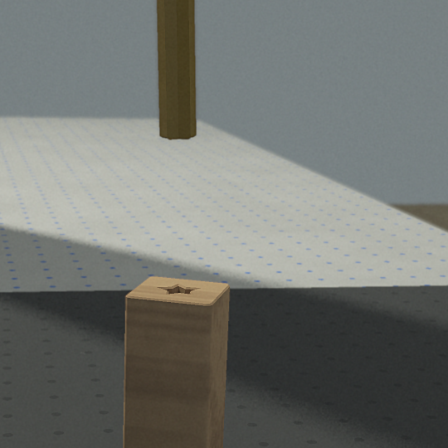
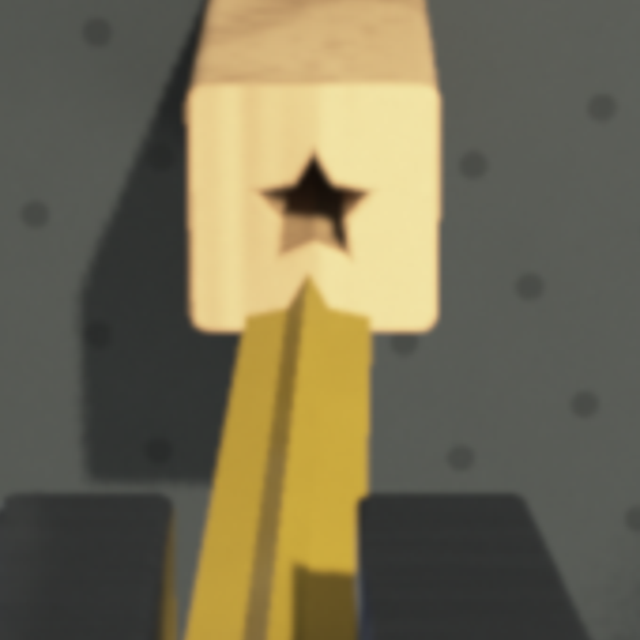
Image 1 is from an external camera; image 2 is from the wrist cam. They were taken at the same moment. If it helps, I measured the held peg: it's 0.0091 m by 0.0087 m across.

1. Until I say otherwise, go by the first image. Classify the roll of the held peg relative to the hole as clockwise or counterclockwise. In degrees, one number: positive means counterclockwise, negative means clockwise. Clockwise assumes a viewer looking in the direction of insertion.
0

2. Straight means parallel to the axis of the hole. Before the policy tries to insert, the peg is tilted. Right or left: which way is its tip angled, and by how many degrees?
Right, 3 degrees

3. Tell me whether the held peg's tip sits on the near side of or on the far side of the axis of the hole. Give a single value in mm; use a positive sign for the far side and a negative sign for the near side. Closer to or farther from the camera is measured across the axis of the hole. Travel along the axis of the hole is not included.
0.4

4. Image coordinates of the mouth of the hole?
(179,289)

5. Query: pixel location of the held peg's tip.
(178,138)

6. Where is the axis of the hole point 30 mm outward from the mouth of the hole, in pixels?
(182,170)

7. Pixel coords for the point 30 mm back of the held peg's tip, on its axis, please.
(176,10)

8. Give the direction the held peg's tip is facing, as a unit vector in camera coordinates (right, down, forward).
[0.01, 0.97, 0.24]

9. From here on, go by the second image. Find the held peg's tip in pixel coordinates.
(308,334)

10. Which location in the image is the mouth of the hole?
(313,211)

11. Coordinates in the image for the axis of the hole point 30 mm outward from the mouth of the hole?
(309,319)

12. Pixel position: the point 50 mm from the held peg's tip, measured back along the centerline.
(283,576)

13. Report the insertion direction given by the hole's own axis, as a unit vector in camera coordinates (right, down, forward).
[0.00, -0.33, 0.95]

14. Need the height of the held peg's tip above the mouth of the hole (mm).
37.8 mm

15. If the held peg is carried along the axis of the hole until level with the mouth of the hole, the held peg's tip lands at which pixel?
(313,195)

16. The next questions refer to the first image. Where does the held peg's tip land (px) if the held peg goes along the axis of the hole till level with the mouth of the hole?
(173,288)
